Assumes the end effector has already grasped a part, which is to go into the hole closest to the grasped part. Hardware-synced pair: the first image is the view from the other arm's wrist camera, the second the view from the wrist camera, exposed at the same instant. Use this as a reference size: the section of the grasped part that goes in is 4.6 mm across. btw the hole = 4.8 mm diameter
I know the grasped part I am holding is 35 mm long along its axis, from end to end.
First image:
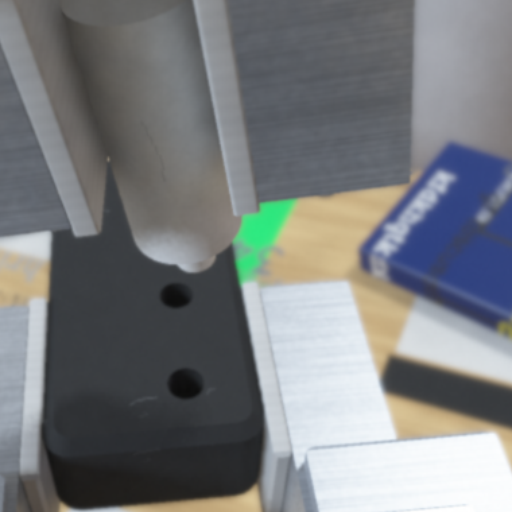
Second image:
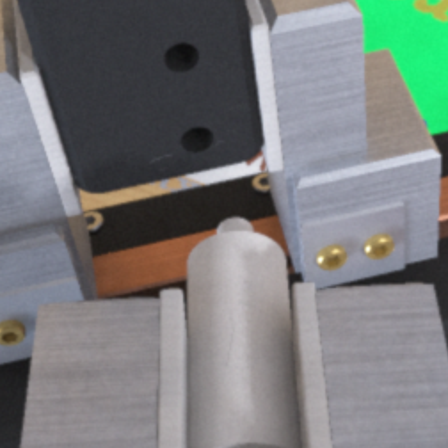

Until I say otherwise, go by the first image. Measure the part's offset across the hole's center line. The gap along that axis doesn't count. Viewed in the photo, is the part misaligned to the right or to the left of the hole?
Right

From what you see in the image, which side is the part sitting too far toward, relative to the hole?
The right

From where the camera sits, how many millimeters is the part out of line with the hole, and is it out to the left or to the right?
1 mm, to the right

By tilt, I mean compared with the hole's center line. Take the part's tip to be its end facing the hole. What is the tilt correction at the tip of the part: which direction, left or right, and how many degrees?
Left, 9.3°

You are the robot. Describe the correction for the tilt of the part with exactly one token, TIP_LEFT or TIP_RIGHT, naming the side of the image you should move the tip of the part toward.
TIP_LEFT

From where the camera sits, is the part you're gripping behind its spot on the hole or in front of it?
Behind

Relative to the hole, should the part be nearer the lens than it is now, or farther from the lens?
Nearer
